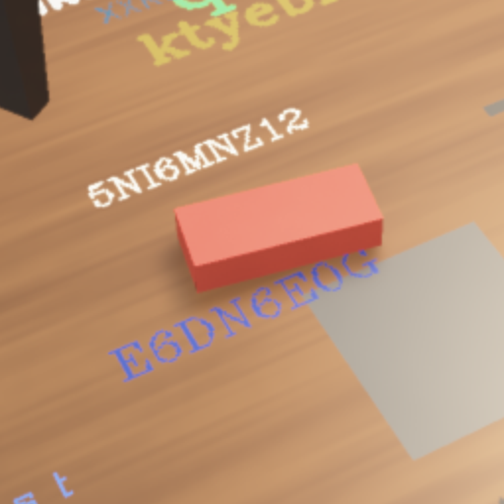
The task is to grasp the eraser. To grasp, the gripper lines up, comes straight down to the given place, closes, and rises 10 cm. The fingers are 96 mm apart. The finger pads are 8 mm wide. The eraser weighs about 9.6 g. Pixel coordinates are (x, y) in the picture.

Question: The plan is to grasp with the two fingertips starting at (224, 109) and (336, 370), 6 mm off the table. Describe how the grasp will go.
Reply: It's held firmly, and lifts cleanly.
